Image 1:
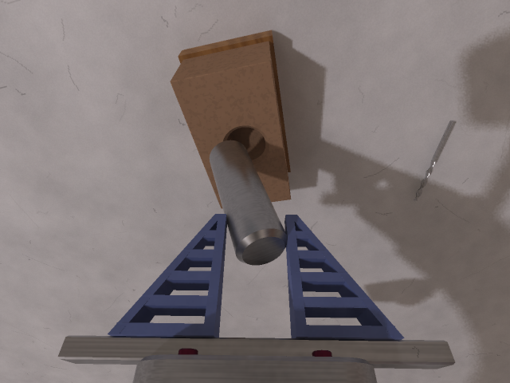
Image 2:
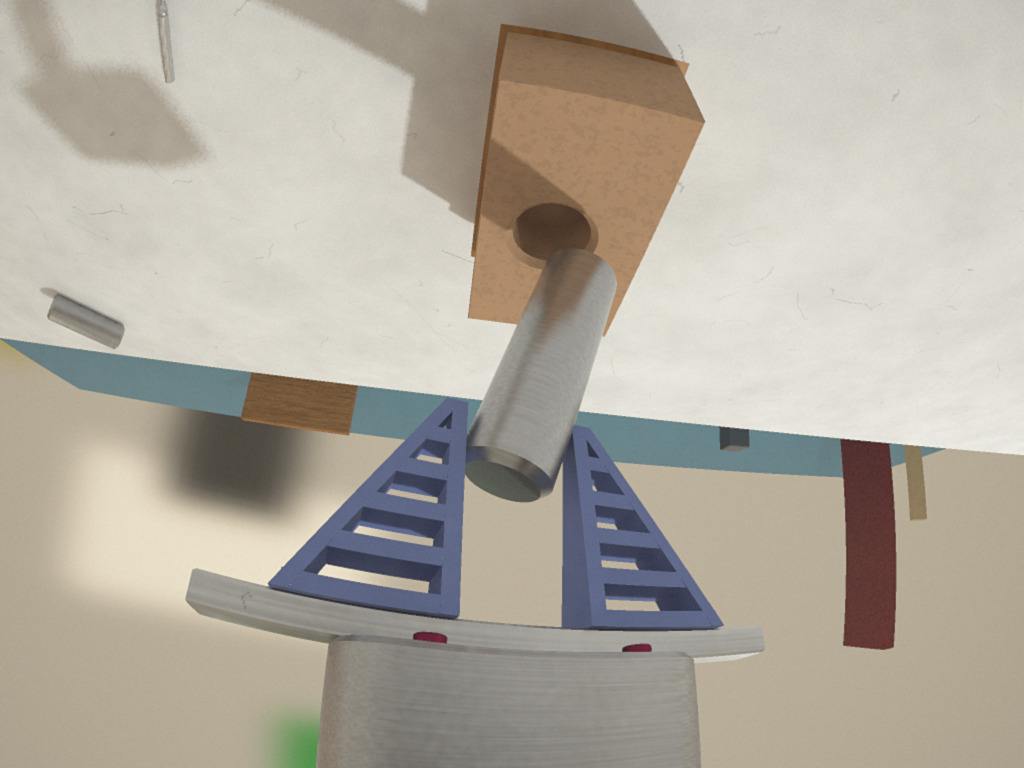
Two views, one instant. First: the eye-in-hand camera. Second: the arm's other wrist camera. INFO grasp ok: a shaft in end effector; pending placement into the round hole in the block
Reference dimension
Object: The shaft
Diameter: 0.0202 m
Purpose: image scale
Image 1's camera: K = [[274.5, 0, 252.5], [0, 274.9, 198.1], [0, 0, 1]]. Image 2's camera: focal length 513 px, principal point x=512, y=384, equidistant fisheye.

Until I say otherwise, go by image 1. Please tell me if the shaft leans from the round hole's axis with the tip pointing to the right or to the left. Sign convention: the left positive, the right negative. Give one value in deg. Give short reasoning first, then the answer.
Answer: Tip at x=227, y=155
50 mm back along its center line: x=253, y=223
If it were straight, that would be at x=217, y=228
The difference has a component of 34.9 px to the right
At about 2.52 px/mm, that's 34.9 / 2.52 = 13.8 mm
Its tail end leans asin(13.8 / 50) = 16° that way, so its tip points to the left
Answer: 16

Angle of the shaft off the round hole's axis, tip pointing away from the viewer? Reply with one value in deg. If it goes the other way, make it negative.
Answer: 3
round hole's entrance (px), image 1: x=245, y=146
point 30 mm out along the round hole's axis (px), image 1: x=243, y=181
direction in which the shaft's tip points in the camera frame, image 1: [-0.27, -0.66, 0.71]
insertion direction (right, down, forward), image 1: [0.01, -0.69, 0.72]
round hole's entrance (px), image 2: x=551, y=238
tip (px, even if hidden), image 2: x=581, y=274
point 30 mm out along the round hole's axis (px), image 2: x=550, y=323
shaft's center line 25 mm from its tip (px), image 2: x=556, y=340
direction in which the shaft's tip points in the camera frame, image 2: [0.33, -0.77, 0.55]
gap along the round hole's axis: 9.5 mm
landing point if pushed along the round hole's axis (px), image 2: x=580, y=249
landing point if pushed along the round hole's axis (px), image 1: x=229, y=145
